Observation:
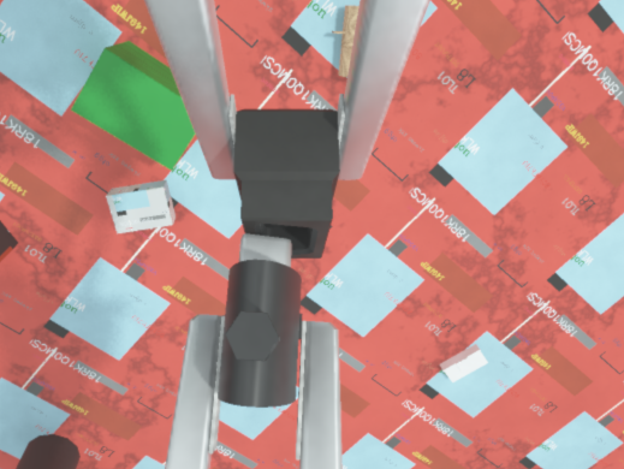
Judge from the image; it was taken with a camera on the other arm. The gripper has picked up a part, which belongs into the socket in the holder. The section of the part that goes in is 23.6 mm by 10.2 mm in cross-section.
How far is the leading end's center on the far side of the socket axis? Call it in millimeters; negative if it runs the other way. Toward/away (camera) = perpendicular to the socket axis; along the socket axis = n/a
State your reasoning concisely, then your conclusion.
Leading end at (268,247), socket at (286,242)
Gap along the axis ≈ 0.9 mm
Pushed straight in, it lands at (268,242)
Its miss has a component of 1.0 px farther from the camera
Scale that way ≈ 1.23 px/mm
Offset = 1.0 / 1.23 = 0.8 mm
Final answer: 0.8
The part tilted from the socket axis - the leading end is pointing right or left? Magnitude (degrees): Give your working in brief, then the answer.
Leading end at (268,247)
30 mm back along its center line: (258,392)
If it were straight, that would be at (266,393)
The difference has a component of 8.2 px left
At about 4.99 px/mm, that's 8.2 / 4.99 = 1.6 mm
Its rear end leans asin(1.6 / 30) = 3° that way, so its leading end points right
Final answer: 3° right
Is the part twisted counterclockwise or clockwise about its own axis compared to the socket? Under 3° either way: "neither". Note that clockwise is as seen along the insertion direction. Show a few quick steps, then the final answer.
Across its leading end, its midline runs from (246,245) to (290,248)
Matched to the socket, that would run from (246,245) to (290,248)
So it's rolled about 0°
Final answer: neither
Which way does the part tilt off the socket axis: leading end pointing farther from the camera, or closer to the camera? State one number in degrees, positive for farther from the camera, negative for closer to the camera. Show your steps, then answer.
If it were straight, the part would be seen about 75° from end-on
It's seen about 78° from end-on
Its rear end leans 78 - 75 = 3° farther from the camera, so its leading end points closer to the camera
Final answer: -3
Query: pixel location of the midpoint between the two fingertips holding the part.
(264,318)
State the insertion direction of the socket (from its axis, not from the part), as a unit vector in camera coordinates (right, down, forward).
[0.01, -0.94, 0.35]
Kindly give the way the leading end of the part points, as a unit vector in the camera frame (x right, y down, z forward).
[0.06, -0.95, 0.30]
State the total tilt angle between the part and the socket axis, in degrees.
4
